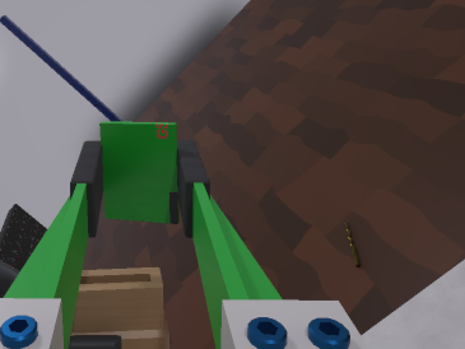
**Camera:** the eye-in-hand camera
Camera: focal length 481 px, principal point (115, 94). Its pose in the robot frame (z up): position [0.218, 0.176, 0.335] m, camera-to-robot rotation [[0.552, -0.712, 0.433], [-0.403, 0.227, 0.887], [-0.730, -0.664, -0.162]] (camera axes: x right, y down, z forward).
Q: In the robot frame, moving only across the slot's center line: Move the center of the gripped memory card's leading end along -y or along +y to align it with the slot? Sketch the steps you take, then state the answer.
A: Move right ≈ -11.4 mm, along [0.57, -0.42, -0.70]
Move farther from the camera ≈ -11.1 mm, along [0.56, 0.83, -0.03]
y: -11.4 × -0.42 + -11.1 × 0.83 = -4.4 mm
Answer: -y

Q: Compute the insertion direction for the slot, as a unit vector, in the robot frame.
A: [-0.59, 0.38, -0.71]

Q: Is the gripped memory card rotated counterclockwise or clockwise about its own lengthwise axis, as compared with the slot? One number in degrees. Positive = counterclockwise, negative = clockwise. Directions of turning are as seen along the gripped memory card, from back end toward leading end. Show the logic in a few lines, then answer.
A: Across its leading end, its midline runs from (106, 217) to (179, 223)
Matched to the slot, that would run from (104, 222) to (179, 218)
So it's rolled about 18° clockwise
Answer: -18

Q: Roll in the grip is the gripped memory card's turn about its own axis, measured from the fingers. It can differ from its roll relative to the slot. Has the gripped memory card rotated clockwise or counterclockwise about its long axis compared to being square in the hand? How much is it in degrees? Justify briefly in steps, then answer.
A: Across its leading end, its midline runs from (106, 217) to (179, 223)
Square in the fingers, that would run from (104, 221) to (179, 219)
So it's rolled about 14° clockwise
Answer: clockwise, 14°

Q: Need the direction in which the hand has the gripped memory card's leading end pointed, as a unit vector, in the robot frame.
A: [-0.60, 0.35, -0.72]

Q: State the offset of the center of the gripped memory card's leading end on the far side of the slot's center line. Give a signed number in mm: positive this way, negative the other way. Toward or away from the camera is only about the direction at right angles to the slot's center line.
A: 11.1

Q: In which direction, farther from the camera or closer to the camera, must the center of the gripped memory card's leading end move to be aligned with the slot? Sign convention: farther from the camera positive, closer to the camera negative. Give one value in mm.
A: -11.1

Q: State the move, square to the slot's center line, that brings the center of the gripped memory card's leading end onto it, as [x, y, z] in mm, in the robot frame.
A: [-12.8, -4.4, 8.3]

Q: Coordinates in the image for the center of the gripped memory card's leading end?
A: (141, 220)

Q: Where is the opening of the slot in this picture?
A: (107, 279)

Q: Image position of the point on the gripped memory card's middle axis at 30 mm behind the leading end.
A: (137, 129)

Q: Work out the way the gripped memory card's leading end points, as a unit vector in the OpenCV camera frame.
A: [0.05, 0.98, 0.17]

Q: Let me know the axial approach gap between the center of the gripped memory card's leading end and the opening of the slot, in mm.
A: 13.4 mm

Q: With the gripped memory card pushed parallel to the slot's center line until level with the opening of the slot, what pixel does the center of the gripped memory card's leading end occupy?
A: (142, 258)

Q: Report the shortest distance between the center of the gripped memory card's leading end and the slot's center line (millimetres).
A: 15.9 mm
